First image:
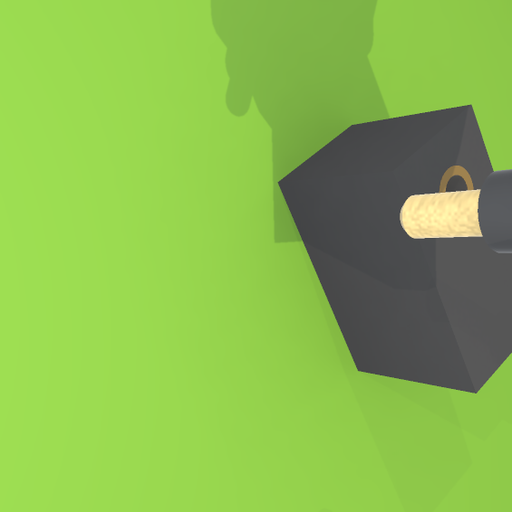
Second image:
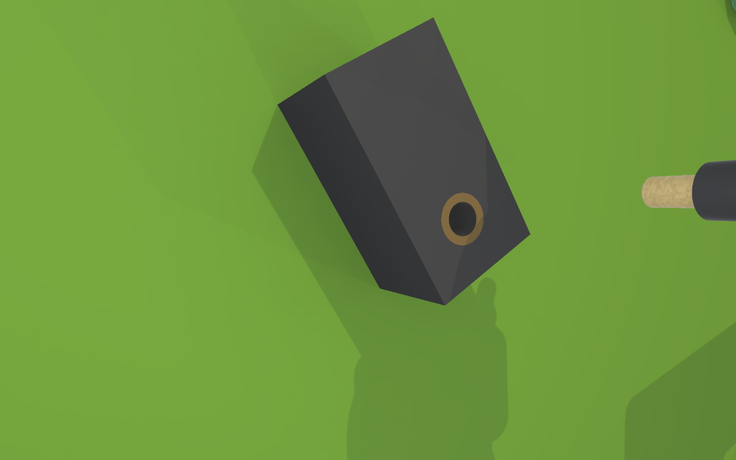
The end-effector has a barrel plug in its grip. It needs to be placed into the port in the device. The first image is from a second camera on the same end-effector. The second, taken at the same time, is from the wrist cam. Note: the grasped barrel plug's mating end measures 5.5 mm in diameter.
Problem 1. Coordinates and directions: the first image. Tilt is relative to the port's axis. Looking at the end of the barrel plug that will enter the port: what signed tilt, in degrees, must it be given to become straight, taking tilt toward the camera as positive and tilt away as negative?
-2.7°
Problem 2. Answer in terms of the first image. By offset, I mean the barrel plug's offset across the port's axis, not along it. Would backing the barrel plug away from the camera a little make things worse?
No
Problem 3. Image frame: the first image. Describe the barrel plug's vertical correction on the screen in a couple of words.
Move it up
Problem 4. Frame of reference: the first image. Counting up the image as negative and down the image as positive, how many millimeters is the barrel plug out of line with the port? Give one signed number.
+3.1 mm
